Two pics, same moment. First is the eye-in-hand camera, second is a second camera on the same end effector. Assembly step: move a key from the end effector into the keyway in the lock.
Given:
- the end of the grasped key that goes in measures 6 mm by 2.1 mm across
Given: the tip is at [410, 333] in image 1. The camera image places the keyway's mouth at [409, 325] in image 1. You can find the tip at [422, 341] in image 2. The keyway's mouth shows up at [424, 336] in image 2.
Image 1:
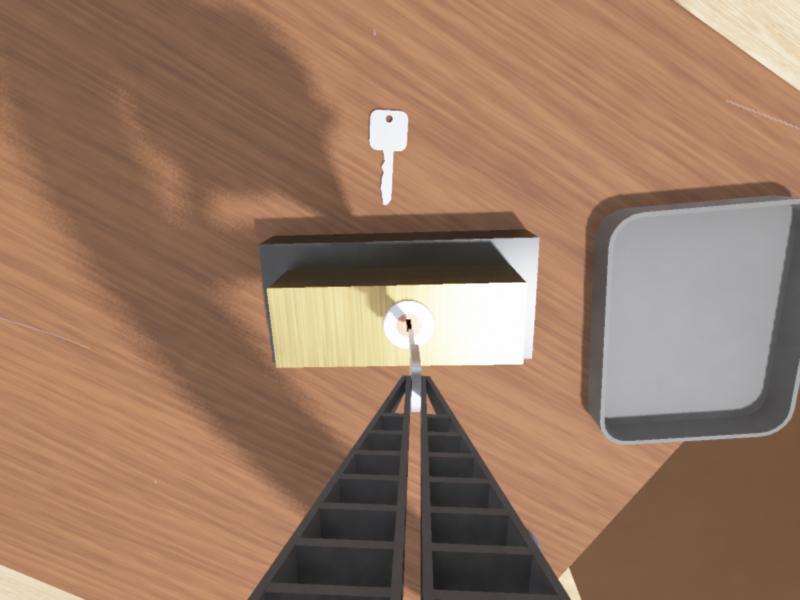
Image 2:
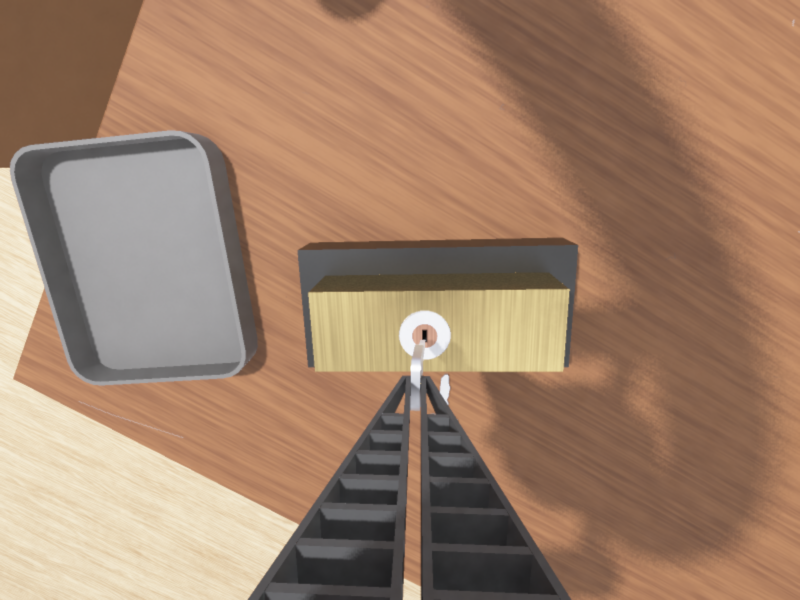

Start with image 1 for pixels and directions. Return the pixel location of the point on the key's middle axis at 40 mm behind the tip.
[415, 378]

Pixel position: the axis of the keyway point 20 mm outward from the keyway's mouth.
[408, 342]

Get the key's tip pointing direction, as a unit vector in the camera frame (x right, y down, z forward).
[-0.02, -0.34, 0.94]

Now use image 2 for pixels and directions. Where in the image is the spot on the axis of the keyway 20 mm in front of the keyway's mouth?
[424, 352]

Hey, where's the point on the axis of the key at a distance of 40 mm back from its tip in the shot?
[416, 378]

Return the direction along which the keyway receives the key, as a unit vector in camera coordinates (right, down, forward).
[0.06, -0.27, 0.96]

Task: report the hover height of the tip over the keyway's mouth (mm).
8.5 mm

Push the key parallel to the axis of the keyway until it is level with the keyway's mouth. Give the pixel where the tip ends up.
[423, 335]

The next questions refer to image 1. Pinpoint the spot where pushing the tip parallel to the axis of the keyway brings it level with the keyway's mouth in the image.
[410, 326]

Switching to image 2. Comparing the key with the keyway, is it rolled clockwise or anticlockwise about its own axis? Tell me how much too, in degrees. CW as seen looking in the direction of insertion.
clockwise, 2°

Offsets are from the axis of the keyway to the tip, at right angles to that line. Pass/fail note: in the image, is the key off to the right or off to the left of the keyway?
Off to the left

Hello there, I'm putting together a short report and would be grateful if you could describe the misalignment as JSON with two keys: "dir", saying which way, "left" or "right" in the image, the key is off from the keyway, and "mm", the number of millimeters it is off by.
{"dir": "left", "mm": 0.8}

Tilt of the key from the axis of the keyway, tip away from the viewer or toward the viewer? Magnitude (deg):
away, 2°

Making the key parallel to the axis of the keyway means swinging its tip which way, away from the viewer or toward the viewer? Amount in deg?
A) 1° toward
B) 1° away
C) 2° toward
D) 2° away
C

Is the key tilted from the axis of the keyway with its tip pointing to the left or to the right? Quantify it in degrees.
right, 2°

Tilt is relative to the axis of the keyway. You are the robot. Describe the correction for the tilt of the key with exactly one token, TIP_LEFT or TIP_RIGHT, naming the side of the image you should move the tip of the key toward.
TIP_LEFT
